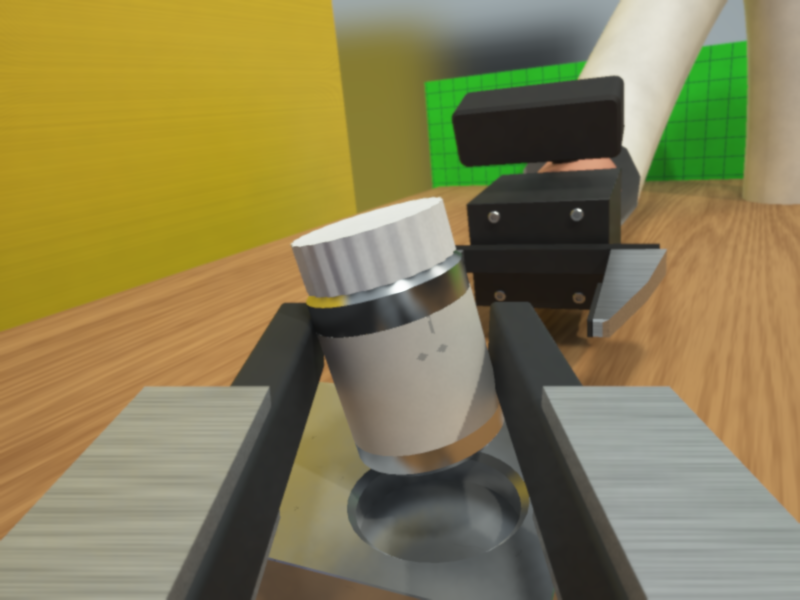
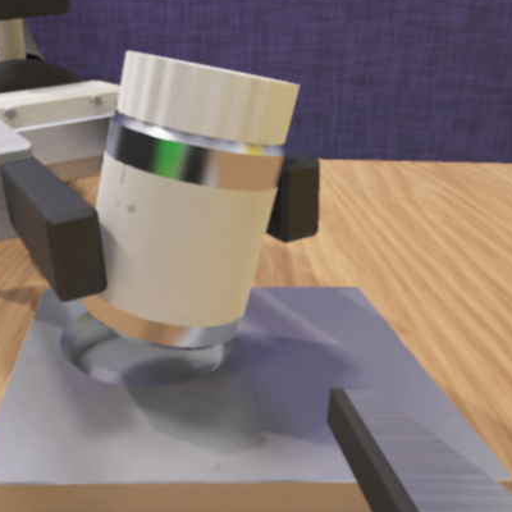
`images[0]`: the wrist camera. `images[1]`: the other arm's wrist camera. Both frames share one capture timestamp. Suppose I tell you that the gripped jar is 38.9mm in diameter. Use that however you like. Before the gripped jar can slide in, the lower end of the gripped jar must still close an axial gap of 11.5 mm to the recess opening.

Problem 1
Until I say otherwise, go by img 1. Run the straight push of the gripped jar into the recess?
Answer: Not yet. Swing the gripped jar's upper end 11° right and 2° to the near side, pivoting on its bottom. Move the gripped jar 9.5 mm to the near side. Then guide it straight in.
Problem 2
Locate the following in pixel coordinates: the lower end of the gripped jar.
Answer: [432, 435]
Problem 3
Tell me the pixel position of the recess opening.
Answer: [436, 496]
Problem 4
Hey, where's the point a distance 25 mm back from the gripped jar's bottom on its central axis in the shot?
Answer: [405, 348]
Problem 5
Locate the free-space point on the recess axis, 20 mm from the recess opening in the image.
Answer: [430, 425]
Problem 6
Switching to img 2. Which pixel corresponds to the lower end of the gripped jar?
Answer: [159, 313]
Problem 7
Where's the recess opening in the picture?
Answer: [146, 337]
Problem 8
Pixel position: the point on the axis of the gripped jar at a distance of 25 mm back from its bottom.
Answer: [180, 216]
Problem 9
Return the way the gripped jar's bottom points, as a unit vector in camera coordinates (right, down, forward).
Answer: [-0.19, 0.93, 0.32]
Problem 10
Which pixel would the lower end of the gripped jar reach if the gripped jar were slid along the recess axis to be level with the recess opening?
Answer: [159, 354]
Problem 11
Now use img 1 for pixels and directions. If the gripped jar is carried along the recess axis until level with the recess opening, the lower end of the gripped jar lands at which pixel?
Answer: [435, 473]
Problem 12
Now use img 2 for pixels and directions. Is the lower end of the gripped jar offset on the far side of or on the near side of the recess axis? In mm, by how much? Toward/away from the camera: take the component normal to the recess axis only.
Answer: 8.8 mm to the near side
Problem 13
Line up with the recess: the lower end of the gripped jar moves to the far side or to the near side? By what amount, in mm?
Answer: 8.8 mm to the far side
